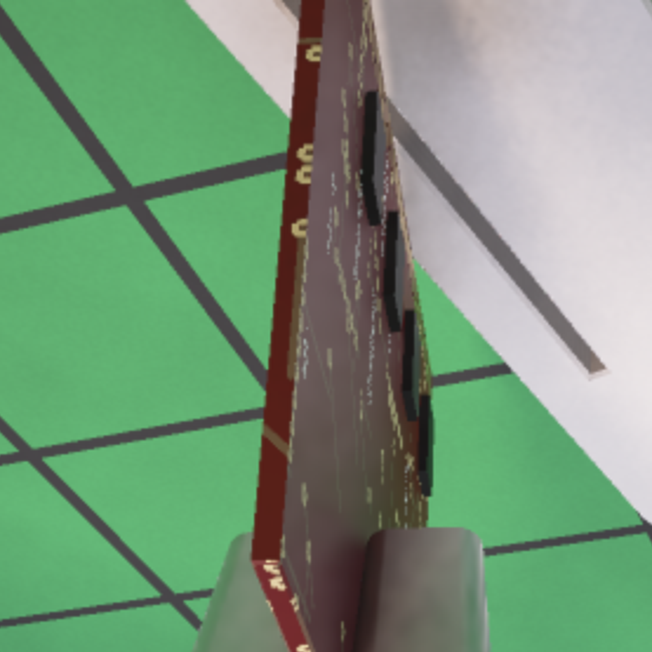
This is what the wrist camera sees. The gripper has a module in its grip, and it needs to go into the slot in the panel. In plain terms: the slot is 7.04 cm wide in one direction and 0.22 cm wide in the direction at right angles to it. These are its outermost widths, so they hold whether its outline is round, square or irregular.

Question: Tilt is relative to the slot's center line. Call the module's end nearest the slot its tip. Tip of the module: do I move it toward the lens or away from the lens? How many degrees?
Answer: Away from the lens, 4°
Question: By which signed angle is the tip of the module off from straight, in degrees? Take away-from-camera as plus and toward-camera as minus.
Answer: -4°
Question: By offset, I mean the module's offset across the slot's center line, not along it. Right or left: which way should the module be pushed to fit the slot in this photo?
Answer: It should be pushed to the right.
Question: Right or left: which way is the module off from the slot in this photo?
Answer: It's off to the left.
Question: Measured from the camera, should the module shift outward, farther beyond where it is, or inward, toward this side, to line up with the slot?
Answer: Outward
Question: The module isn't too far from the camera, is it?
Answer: No, it isn't.
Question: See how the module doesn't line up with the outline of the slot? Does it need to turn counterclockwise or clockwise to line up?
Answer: counterclockwise
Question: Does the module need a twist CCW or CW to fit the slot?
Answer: It needs a 28° twist CCW.
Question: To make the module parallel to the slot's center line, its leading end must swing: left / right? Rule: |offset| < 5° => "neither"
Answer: neither
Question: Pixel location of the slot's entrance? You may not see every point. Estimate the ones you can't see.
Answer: [427, 165]
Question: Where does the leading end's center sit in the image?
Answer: [387, 153]
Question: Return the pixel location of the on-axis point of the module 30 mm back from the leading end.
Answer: [373, 426]
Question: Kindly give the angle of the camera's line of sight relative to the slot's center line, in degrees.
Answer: 43°
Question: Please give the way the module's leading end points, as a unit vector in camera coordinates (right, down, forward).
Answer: [-0.01, -0.88, 0.47]
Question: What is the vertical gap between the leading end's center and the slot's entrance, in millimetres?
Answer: 4.6 mm
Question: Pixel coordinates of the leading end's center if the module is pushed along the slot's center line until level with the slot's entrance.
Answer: [391, 118]
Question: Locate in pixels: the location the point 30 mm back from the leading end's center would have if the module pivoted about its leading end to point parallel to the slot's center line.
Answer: [352, 409]
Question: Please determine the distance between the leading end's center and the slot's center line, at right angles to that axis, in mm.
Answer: 6.5 mm
